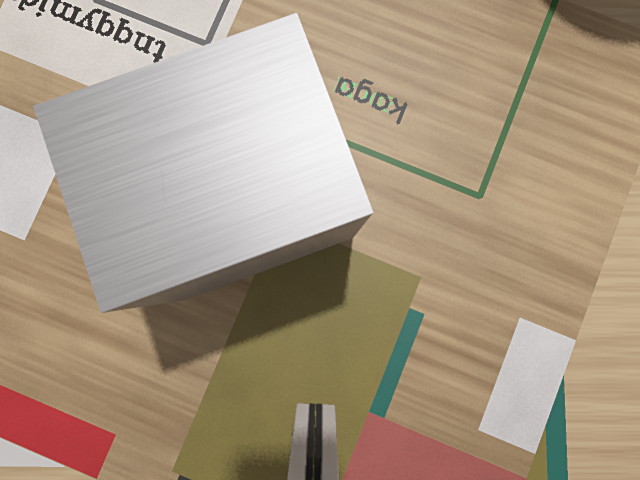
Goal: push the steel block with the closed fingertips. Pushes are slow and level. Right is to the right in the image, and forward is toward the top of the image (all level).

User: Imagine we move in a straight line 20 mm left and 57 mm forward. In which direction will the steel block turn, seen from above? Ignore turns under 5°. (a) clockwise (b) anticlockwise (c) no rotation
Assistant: c

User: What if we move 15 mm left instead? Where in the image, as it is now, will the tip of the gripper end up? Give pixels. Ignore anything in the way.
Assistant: (262, 428)

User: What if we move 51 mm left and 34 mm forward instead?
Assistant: (138, 306)
